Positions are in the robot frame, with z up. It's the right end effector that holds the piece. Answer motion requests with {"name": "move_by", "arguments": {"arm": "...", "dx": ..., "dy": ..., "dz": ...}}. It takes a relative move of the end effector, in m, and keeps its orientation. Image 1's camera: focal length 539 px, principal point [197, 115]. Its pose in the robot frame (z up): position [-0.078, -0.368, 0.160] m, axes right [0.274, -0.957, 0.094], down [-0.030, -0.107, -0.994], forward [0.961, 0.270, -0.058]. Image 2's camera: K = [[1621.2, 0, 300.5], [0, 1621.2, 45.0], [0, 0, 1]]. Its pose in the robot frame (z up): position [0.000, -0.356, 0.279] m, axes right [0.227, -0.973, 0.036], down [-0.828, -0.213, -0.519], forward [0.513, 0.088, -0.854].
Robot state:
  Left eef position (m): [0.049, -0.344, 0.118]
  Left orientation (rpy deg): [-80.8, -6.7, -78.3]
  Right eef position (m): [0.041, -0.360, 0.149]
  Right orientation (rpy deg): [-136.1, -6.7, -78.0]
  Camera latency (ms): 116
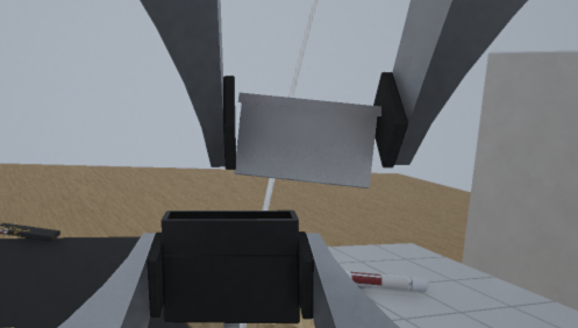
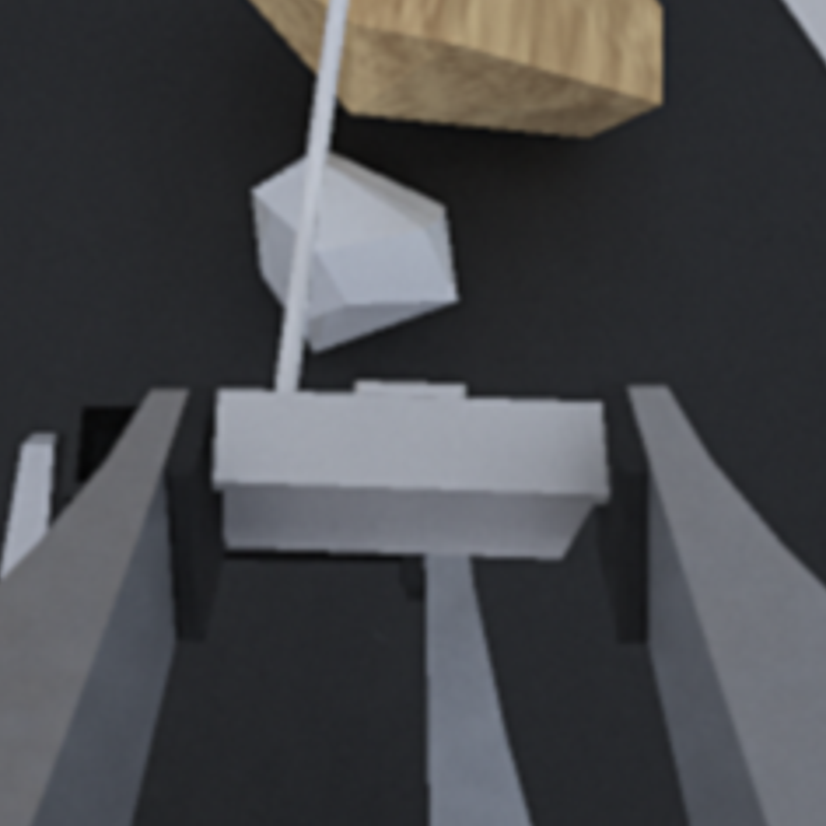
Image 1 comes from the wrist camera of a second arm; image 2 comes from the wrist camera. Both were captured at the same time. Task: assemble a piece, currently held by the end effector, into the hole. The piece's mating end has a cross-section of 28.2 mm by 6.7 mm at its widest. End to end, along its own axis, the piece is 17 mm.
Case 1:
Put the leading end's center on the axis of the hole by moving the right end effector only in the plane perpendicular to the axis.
{"name": "move_by", "arguments": {"arm": "right", "dx": 0.006, "dy": 0.017, "dz": -0.002}}
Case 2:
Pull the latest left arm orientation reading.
[-80.8, -6.7, -78.3]
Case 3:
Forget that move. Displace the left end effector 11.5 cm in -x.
{"name": "move_by", "arguments": {"arm": "left", "dx": -0.115, "dy": 0.000, "dz": 0.000}}
